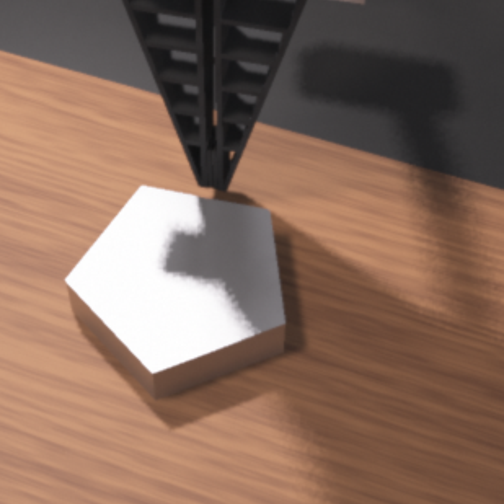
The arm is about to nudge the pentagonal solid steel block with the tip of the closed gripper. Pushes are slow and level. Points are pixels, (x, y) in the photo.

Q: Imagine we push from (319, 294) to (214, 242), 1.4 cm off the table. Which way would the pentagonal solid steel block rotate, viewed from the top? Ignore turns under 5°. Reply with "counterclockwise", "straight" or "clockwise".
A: counterclockwise

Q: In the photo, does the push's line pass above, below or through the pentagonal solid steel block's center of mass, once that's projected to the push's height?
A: Above it

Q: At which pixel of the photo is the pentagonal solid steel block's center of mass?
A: (183, 286)

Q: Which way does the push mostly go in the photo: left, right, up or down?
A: left
